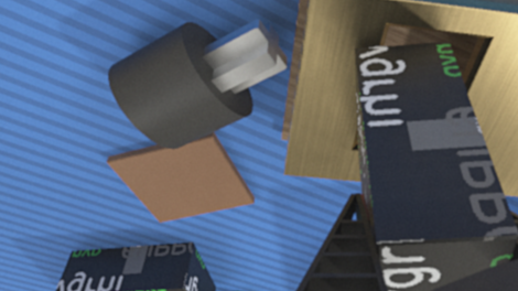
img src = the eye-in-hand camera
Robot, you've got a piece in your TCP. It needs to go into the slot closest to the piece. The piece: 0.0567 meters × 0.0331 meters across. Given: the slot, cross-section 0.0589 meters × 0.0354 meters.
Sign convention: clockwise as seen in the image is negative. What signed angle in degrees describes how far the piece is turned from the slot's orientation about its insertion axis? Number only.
13
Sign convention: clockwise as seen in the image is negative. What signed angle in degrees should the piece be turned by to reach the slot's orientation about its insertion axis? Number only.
-13
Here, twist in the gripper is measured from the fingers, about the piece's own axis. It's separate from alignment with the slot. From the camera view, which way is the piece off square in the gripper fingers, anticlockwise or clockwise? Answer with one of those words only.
anticlockwise
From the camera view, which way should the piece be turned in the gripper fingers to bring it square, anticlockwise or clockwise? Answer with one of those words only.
clockwise
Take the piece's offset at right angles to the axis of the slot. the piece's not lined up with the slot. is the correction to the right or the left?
to the right
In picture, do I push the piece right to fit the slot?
Yes
